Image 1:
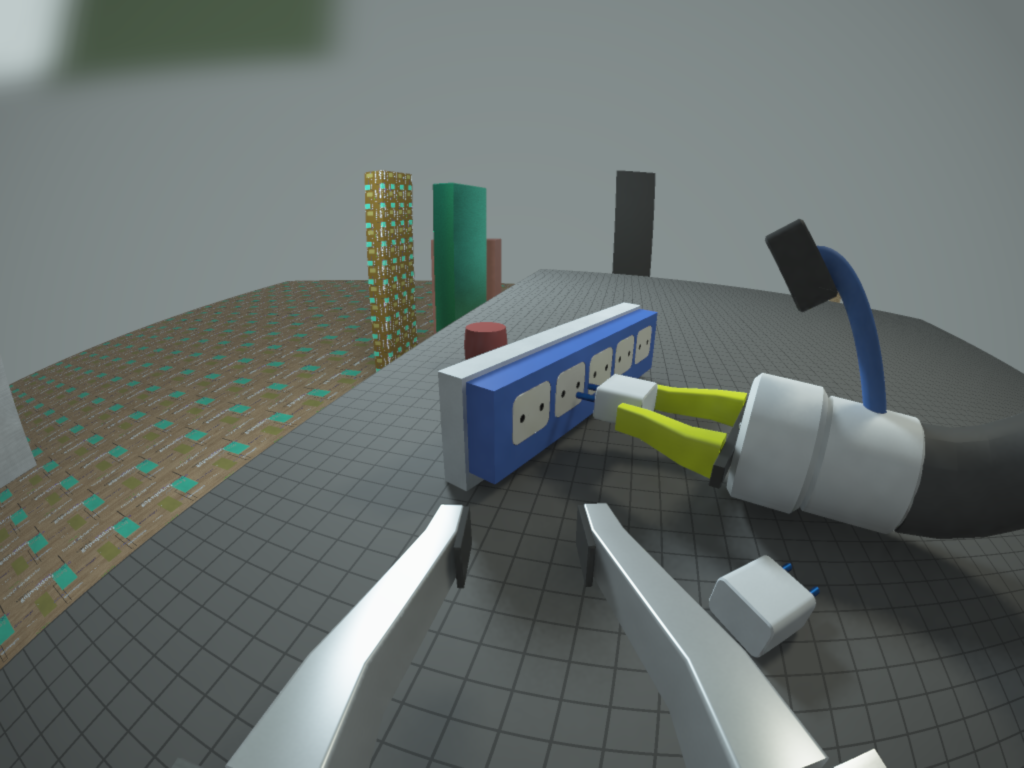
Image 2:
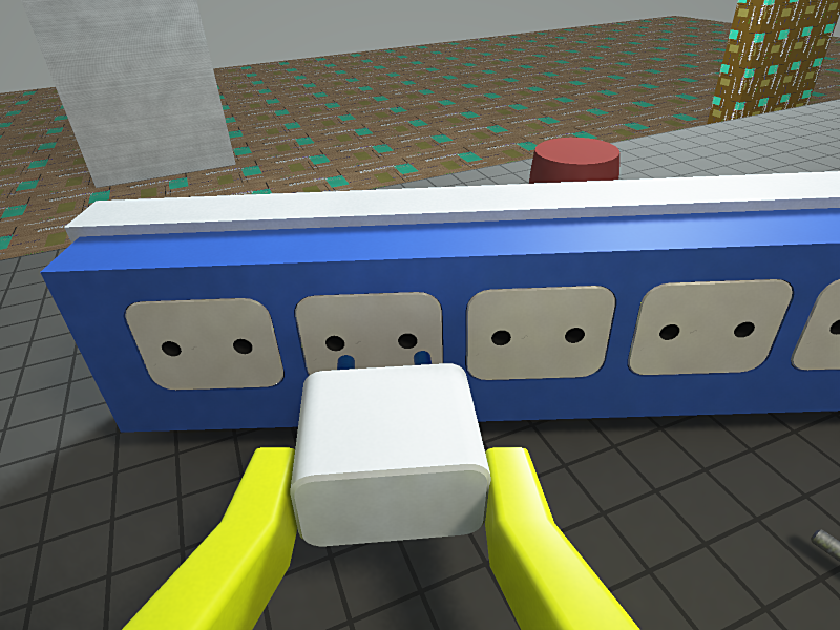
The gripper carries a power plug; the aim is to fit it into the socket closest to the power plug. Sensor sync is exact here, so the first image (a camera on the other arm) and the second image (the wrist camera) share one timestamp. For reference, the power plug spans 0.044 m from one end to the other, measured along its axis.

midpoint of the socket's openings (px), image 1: [570, 389]
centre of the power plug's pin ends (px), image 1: [582, 390]
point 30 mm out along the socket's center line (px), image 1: [613, 401]
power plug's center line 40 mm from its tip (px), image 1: [642, 404]
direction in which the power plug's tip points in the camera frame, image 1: [-0.85, -0.21, 0.49]
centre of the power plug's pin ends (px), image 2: [384, 358]
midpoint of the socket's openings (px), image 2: [371, 342]
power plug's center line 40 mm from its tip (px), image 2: [391, 490]
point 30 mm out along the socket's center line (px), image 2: [361, 427]
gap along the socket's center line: 7 mm
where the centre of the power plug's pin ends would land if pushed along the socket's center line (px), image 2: [385, 342]
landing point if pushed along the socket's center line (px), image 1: [573, 387]

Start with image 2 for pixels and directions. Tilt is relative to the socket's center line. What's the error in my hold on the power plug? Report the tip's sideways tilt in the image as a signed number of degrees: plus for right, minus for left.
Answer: -5°

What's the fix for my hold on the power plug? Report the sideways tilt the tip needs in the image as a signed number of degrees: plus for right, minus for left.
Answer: 5°

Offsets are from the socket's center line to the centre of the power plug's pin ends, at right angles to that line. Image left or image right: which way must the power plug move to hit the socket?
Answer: Image left

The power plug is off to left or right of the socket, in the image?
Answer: Right

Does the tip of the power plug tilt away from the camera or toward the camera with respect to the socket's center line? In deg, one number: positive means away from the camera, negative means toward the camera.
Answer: 1

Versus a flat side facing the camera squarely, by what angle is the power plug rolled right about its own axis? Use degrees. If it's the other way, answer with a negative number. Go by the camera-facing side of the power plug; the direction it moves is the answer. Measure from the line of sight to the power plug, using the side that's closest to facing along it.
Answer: 0

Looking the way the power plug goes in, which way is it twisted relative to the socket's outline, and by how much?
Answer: Clockwise, 2°

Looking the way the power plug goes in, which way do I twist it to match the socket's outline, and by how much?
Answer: Counterclockwise, 2°

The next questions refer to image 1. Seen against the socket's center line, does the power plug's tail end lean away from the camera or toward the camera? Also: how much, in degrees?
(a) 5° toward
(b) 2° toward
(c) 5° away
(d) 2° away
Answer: c
